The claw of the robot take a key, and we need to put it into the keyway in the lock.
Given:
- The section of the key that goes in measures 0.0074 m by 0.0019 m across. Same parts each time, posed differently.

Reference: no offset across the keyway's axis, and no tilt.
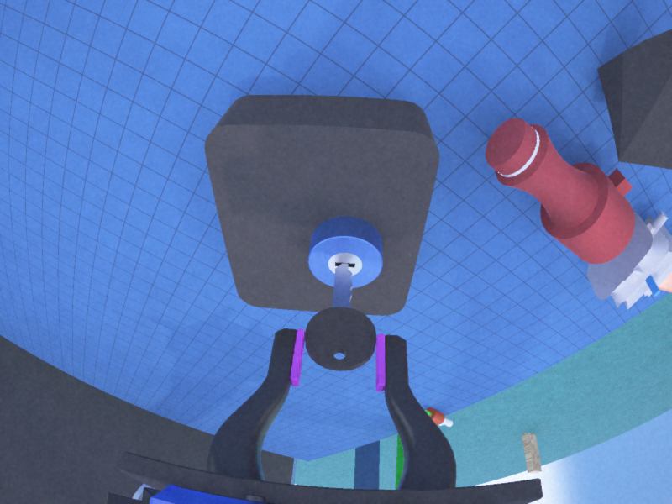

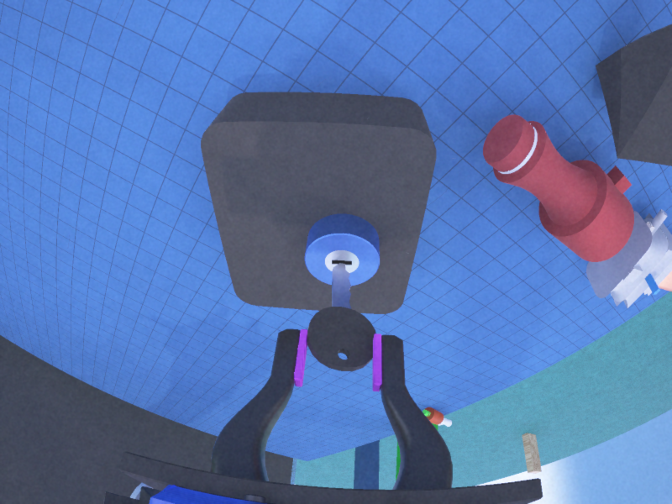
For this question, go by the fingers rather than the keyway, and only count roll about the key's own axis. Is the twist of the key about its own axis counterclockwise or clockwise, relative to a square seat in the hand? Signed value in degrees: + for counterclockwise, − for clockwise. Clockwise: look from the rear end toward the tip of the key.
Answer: -14

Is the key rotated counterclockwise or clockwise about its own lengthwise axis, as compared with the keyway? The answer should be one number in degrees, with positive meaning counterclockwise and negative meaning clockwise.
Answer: -14

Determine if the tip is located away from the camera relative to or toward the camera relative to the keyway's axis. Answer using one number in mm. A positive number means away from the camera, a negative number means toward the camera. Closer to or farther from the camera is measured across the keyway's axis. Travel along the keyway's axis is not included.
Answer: +1.2
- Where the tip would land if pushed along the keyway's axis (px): (341, 264)
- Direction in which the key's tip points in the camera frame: [0.00, -0.70, 0.72]

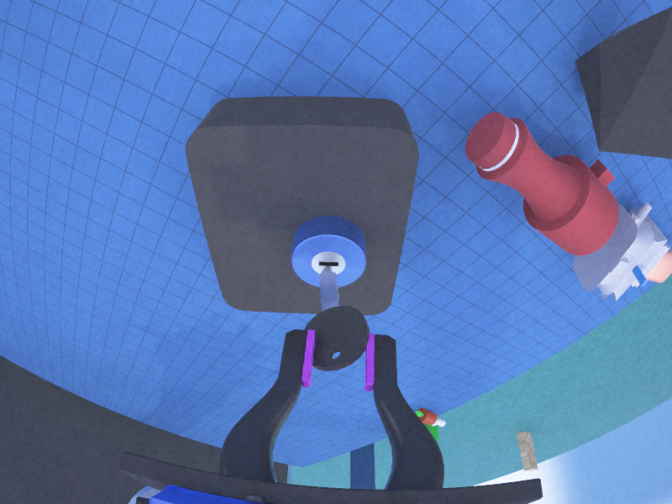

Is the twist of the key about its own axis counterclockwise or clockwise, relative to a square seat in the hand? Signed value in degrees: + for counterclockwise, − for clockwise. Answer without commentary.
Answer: +24

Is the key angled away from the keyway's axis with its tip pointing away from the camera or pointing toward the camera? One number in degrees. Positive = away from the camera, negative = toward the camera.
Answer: +2

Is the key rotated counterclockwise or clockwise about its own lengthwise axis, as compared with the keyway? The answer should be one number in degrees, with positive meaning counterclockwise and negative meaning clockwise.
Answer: +24

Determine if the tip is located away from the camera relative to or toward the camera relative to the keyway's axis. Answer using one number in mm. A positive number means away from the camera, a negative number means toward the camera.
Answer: +1.9
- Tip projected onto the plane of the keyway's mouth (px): (328, 267)
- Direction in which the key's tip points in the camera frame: [-0.07, -0.66, 0.75]

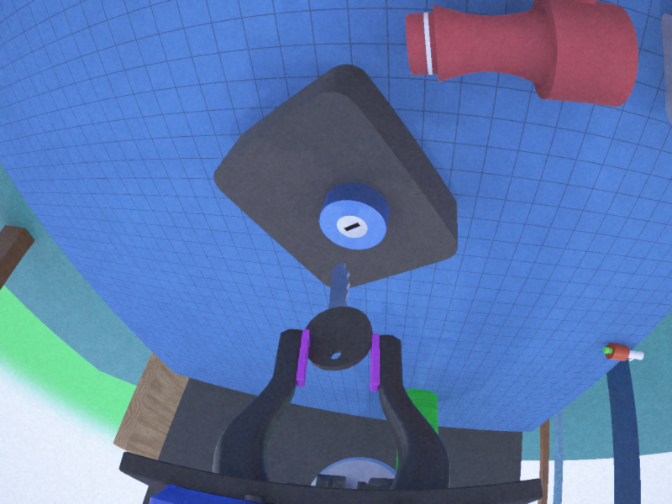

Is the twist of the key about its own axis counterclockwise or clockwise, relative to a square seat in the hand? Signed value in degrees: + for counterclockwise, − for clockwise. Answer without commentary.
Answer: +17

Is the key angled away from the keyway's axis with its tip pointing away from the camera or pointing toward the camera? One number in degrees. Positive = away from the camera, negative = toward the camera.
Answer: +7

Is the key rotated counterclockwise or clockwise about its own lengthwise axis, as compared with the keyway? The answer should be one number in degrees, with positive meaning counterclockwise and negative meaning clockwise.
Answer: -22

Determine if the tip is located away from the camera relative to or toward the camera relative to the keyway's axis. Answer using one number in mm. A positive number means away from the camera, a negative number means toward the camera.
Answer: 0.0
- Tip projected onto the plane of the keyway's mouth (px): (352, 226)
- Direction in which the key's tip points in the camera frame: [0.06, -0.69, 0.72]

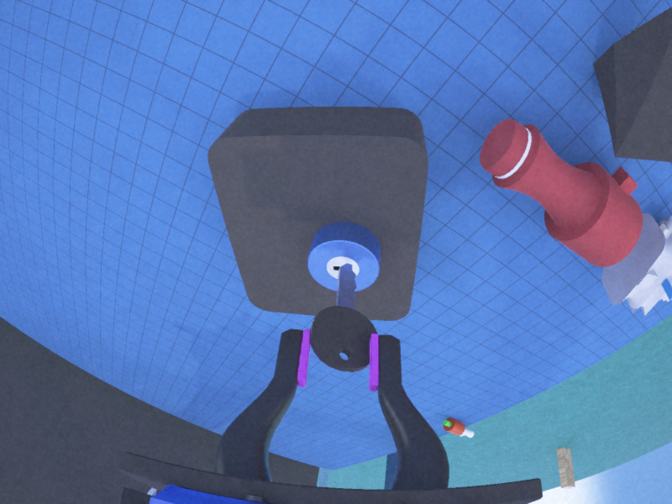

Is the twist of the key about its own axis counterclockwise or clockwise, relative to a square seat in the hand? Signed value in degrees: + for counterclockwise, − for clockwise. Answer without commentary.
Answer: -18

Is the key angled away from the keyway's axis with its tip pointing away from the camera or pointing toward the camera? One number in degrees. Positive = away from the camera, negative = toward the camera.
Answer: -1

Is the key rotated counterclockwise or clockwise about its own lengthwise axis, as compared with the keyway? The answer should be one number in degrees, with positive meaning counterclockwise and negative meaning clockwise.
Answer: -23

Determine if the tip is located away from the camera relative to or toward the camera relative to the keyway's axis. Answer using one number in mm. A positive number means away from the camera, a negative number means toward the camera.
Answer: -4.7
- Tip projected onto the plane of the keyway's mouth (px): (349, 261)
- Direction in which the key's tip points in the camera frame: [0.06, -0.69, 0.72]

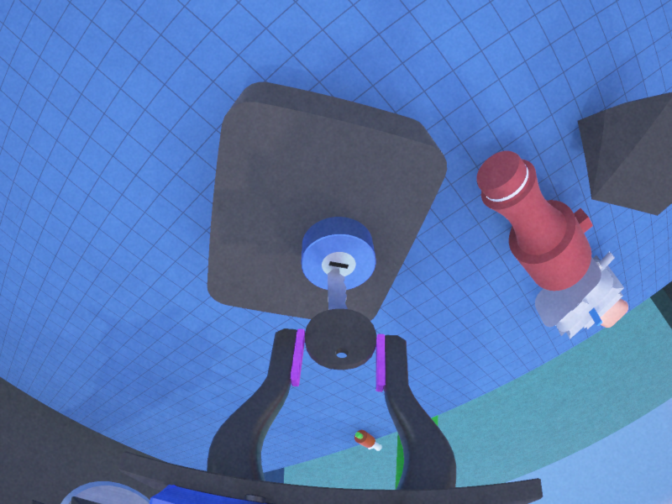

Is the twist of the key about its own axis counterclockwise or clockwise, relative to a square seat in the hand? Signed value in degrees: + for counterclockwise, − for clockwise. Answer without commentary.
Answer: 0

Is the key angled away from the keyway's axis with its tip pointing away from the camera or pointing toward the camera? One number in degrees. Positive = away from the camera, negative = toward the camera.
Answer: 0

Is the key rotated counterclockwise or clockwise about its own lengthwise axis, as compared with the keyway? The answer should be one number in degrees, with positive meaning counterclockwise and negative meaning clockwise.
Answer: +14

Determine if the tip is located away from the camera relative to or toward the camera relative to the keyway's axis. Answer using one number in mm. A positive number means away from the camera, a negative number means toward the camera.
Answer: +2.6
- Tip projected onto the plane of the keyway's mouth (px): (336, 270)
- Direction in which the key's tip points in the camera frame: [-0.04, -0.63, 0.77]

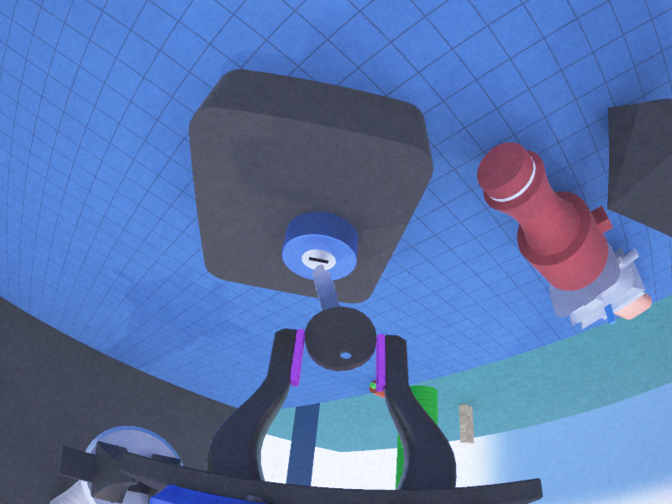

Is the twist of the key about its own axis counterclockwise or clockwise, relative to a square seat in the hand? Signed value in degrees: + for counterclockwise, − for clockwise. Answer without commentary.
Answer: +1

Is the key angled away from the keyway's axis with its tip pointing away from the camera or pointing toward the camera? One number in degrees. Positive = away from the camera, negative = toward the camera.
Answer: +10

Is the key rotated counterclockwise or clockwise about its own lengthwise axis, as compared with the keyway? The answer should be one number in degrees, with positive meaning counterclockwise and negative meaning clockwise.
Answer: +10

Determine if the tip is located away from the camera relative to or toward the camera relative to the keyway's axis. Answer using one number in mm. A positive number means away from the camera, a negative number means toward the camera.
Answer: +1.6
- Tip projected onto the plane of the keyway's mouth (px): (320, 262)
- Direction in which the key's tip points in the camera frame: [-0.23, -0.68, 0.70]

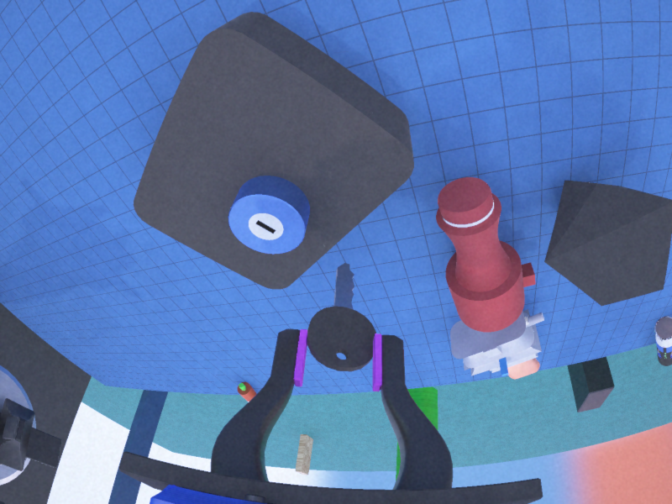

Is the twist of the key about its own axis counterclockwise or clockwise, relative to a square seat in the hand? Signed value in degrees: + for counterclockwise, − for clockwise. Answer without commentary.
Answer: -13

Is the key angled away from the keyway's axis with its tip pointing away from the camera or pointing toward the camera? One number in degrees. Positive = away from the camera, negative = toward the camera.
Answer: +2

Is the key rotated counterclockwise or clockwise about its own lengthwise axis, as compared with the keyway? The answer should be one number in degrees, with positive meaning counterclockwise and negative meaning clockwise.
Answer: +22

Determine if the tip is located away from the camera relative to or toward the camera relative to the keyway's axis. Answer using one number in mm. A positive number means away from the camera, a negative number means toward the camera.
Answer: +11.0
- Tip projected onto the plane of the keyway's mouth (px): (346, 264)
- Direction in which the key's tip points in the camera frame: [0.06, -0.69, 0.72]
